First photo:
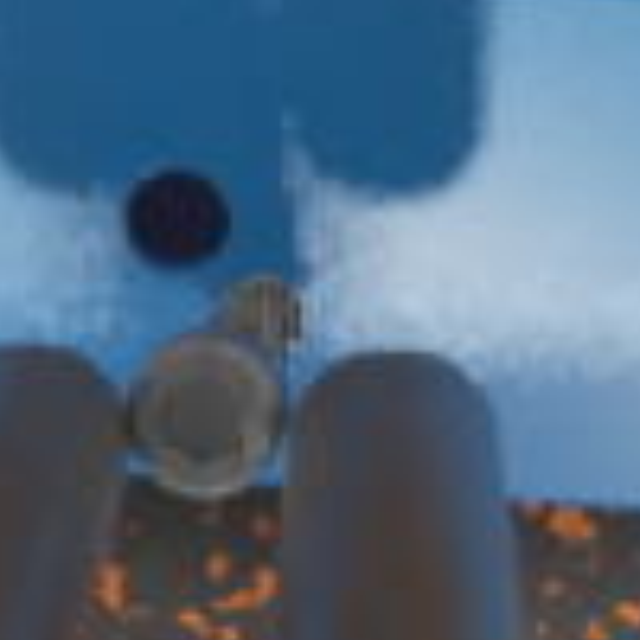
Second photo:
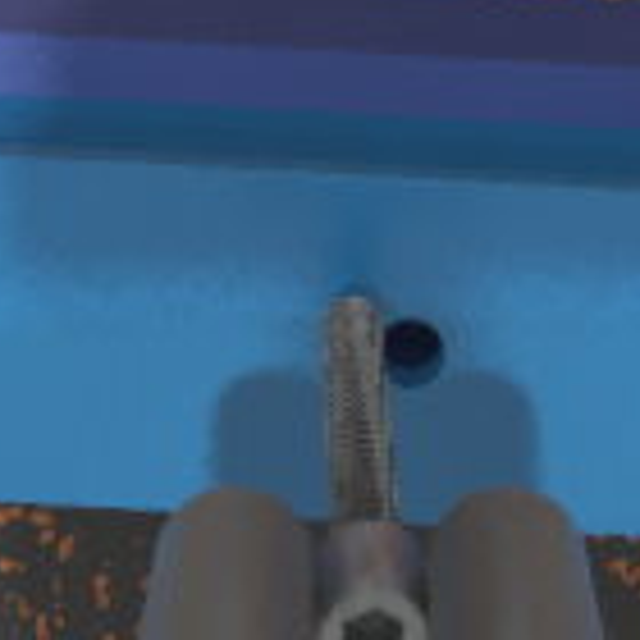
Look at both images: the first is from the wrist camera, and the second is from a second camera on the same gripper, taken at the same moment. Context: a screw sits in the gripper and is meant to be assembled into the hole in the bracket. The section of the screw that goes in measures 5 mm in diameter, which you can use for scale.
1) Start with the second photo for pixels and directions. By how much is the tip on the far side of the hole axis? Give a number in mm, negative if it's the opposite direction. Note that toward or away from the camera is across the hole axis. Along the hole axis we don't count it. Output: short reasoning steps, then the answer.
The second photo: tip at (351,321), hole at (409,353)
The first photo: tip at (263,316), hole at (176,222)
Let g be the gap along the axis, d the offset away from the second photo's camera, and s the offset to the right in the second photo
s ≈ -5.2 mm
In the second photo it looks -2.5 mm out along the axis: 0.57 g + 0.82 d + 0.03 s = -2.5
In the first photo it looks 3.9 mm out along the axis: 0.25 g - 0.93 d + 0.25 s = 3.9
Solving: g = 2.8 mm, d = -4.8 mm
Final answer: -4.8
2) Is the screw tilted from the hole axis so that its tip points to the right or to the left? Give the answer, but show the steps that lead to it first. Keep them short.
Tip at (351,321)
20 mm back along its center line: (366,534)
If it were straight, that would be at (346,509)
The difference has a component of 19.2 px to the right
At about 14.19 px/mm, that's 19.2 / 14.19 = 1.4 mm
Its rear end leans asin(1.4 / 20) = 4° that way, so its tip points to the left
Final answer: left
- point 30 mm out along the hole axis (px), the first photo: (134,375)
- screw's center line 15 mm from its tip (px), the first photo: (232,369)
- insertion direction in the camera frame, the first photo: [0.00, -0.17, 0.98]
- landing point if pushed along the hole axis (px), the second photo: (351,300)
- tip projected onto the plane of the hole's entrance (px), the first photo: (265,302)
